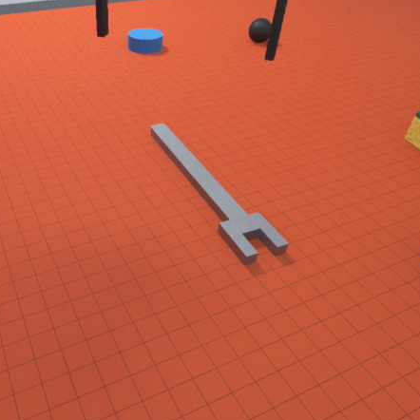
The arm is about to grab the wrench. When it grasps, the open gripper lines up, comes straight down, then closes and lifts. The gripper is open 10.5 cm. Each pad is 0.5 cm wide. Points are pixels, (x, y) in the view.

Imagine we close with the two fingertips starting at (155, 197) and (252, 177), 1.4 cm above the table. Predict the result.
The fingers miss it, and close on air.
